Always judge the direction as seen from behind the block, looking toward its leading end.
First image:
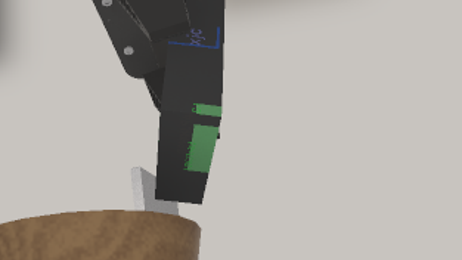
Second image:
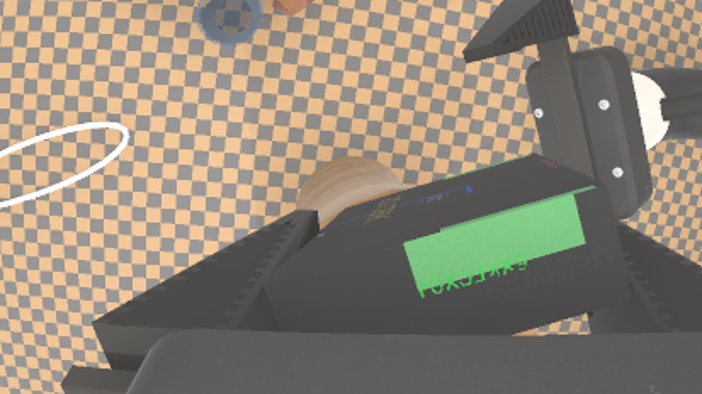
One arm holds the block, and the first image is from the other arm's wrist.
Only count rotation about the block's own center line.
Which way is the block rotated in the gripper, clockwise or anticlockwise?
Anticlockwise
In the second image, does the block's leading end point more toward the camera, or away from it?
Away
